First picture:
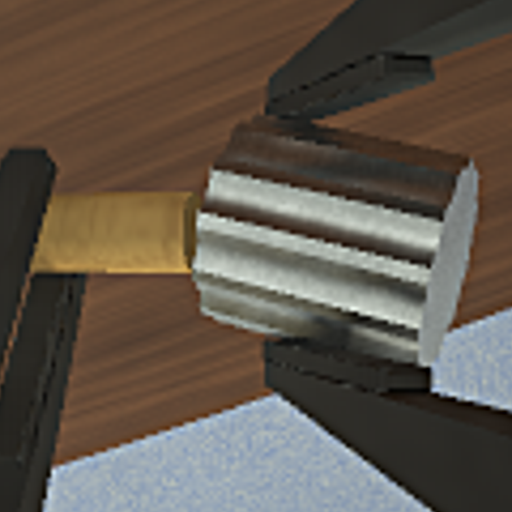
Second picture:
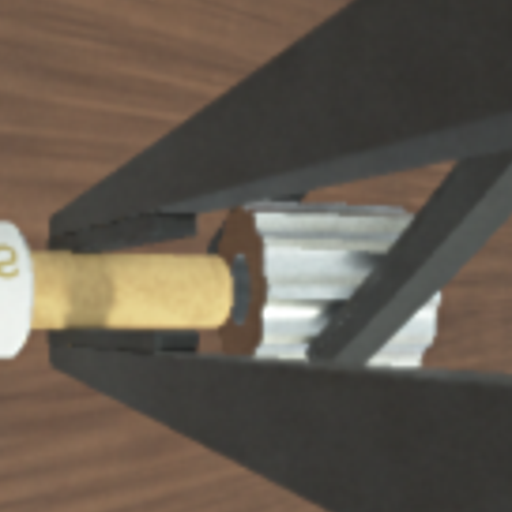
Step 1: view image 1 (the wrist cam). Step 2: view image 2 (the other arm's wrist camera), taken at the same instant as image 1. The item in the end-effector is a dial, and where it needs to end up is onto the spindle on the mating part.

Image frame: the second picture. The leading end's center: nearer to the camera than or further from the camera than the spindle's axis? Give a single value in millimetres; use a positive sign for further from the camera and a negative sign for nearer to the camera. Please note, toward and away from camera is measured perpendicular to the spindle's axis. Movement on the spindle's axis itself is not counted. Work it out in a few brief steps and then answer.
The second picture: leading end at [239, 289], spindle at [214, 291]
The first picture: leading end at [239, 217], spindle at [194, 232]
Let g be the gap along the axis, d the offset away from the second picture's camera, and s the offset downward in the second picture
s ≈ -0.2 mm
In the second picture it looks 2.9 mm out along the axis: 0.86 g - 0.51 d = 2.9
In the first picture it looks -1.5 mm across the axis (down is positive): -0.88 d + 0.47 s = -1.5
Solving: g = 4.3 mm, d = 1.6 mm
Final answer: 1.6
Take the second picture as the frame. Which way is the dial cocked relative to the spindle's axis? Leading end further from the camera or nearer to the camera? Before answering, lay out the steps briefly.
Leading end at [239, 289]
10 mm back along its center line: [319, 290]
If it were straight, that would be at [309, 290]
The difference has a component of 12.0 px nearer to the camera
At about 4.94 px/mm, that's 12.0 / 4.94 = 2.4 mm
Its back end leans asin(2.4 / 10) = 14° that way, so its leading end points further from the camera
Final answer: Further
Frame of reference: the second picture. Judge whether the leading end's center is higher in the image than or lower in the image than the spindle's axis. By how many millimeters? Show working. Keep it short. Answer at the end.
Leading end at [239, 289], spindle at [214, 291]
Gap along the axis ≈ 4.3 mm
Pushed straight on, it lands at [207, 289]
Its miss has a component of 2.1 px toward the top of the picture
Scale that way ≈ 9.06 px/mm
Offset = 2.1 / 9.06 = 0.2 mm
Final answer: Higher, 0.2 mm
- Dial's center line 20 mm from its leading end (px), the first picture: [442, 266]
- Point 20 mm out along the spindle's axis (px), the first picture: [403, 234]
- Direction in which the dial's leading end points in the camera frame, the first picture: [-0.82, -0.24, 0.52]
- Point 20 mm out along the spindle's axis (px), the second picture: [354, 293]
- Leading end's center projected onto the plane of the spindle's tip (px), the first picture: [196, 217]
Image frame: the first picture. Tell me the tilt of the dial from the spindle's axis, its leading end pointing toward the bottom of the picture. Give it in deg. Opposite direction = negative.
-12
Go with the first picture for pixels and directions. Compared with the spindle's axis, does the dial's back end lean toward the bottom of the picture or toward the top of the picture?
Down
